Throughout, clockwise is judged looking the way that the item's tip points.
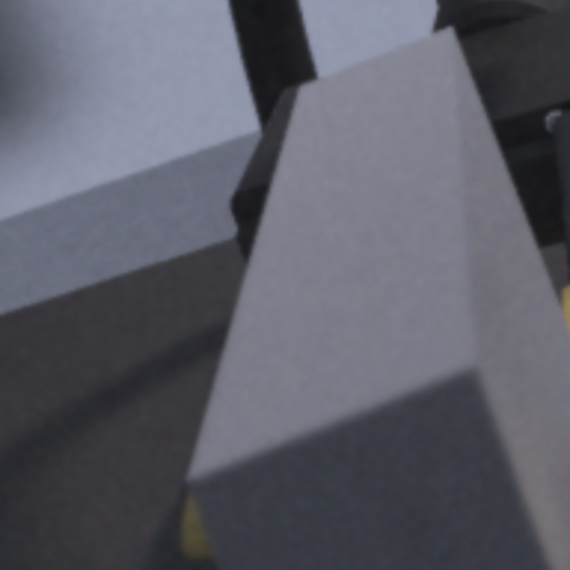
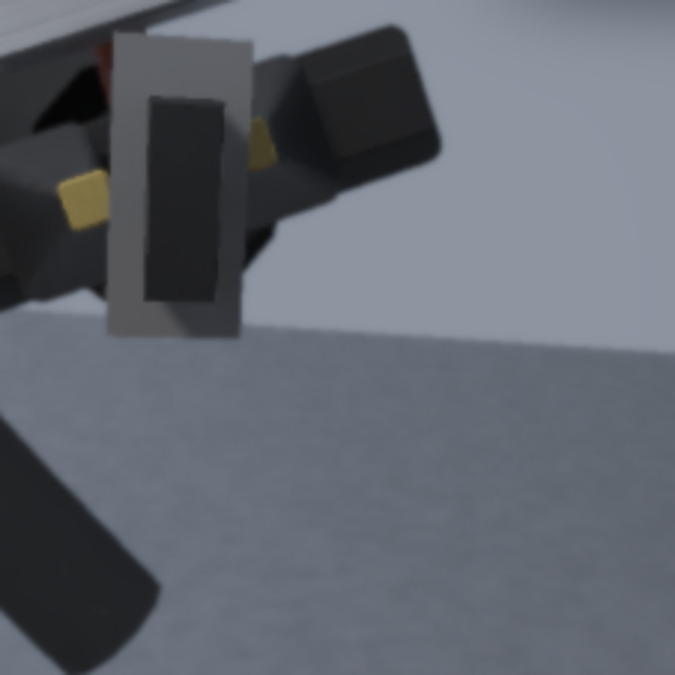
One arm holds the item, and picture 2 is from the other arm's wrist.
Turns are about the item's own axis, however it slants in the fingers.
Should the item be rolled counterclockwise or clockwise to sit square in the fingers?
Clockwise
